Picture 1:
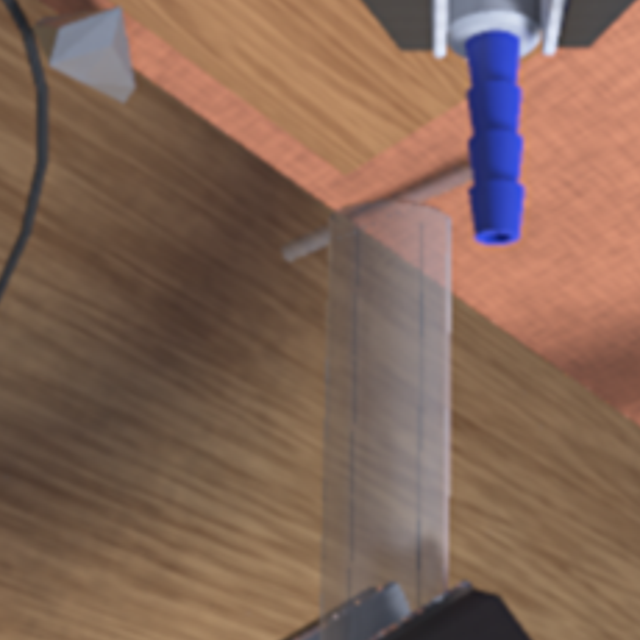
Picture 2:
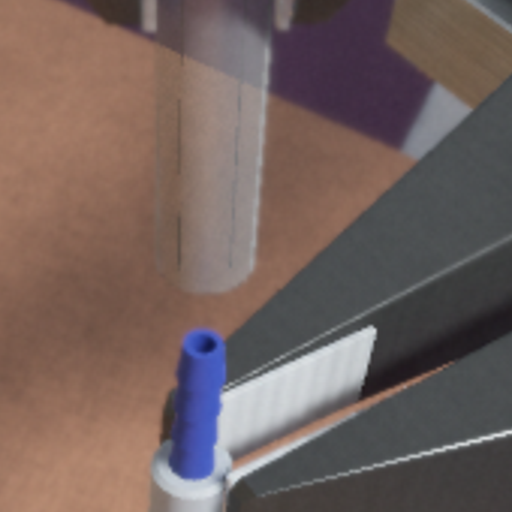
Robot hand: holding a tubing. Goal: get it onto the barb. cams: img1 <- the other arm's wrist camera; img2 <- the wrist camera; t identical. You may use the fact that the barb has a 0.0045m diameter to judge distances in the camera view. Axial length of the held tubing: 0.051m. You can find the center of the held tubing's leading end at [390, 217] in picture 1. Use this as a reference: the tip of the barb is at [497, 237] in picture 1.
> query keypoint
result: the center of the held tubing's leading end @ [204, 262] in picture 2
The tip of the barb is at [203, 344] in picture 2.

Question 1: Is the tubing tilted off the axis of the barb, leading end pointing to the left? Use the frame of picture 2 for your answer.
No
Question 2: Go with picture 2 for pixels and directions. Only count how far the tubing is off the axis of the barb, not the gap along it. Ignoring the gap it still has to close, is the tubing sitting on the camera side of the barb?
No
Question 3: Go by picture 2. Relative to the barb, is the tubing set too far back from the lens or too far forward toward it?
Too far back from the lens, 10.0 mm.
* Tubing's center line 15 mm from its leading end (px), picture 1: [387, 419]
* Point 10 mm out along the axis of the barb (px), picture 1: [500, 362]
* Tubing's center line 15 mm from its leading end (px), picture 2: [209, 127]
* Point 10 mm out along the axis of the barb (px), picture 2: [211, 258]
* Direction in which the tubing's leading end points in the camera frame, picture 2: [0.01, 0.64, 0.76]
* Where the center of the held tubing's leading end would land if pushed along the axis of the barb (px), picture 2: [204, 264]
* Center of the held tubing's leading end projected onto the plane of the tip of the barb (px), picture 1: [390, 213]
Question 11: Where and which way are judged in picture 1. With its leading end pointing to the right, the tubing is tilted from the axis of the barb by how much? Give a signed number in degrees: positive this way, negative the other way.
1
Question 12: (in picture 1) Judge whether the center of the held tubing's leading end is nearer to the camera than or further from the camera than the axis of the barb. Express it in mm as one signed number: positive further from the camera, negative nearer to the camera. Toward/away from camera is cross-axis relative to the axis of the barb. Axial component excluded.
-5.9
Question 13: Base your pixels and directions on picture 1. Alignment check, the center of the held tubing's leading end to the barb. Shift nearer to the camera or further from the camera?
Further
